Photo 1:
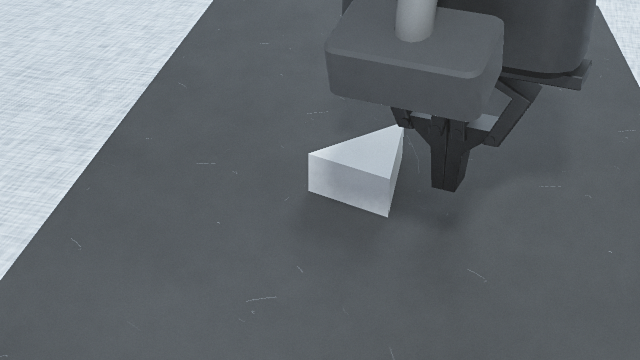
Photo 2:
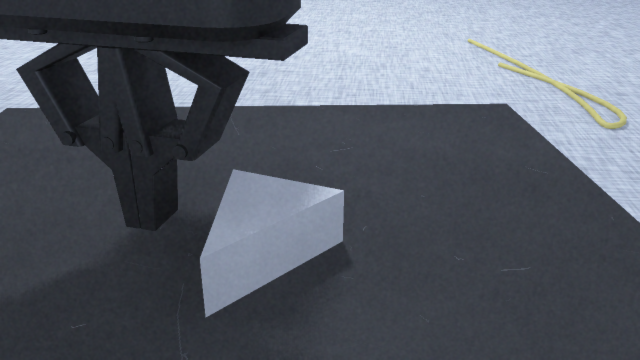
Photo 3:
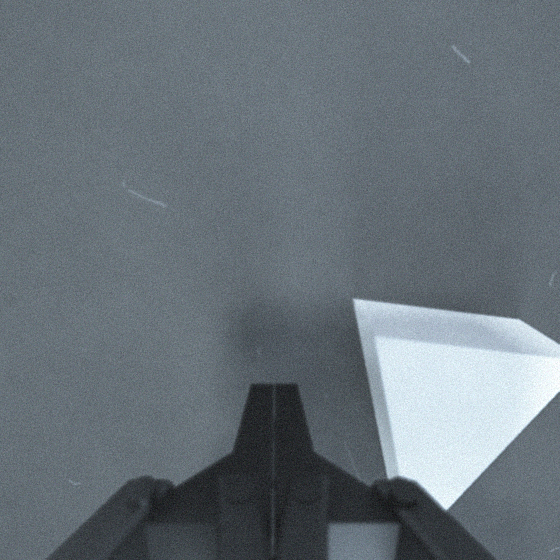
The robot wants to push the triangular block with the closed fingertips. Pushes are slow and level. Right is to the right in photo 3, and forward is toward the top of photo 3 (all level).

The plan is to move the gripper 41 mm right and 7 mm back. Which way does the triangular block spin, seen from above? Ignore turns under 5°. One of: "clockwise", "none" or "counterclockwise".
counterclockwise

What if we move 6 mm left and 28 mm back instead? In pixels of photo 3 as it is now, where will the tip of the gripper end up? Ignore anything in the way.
(253, 496)
